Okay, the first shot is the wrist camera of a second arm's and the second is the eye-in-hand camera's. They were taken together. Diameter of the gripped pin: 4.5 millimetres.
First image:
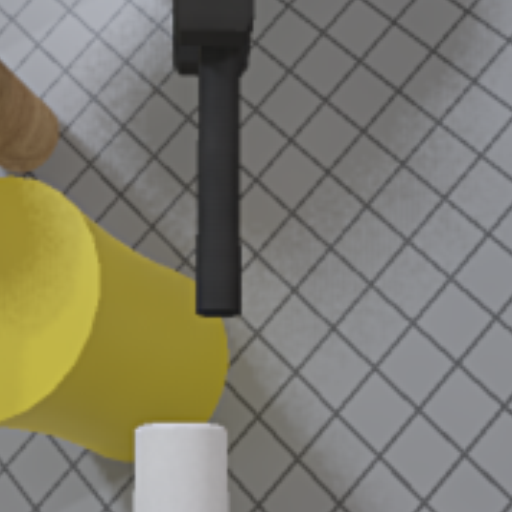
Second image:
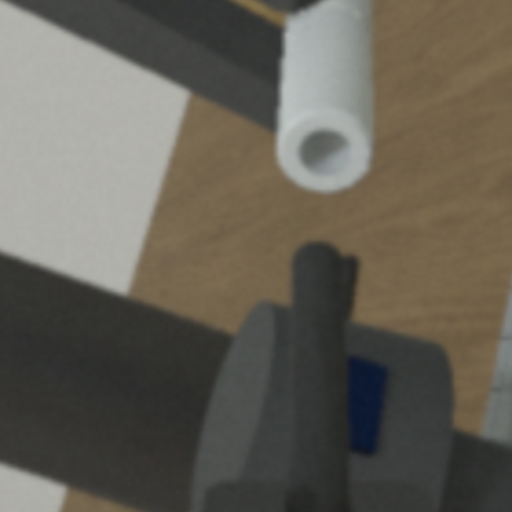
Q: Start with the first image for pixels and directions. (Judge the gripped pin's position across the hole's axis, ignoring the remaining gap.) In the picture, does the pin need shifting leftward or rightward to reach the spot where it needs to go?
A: It needs shifting leftward.

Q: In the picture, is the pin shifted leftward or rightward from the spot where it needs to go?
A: It's shifted rightward.

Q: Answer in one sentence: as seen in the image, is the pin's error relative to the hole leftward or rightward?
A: Its error is rightward.
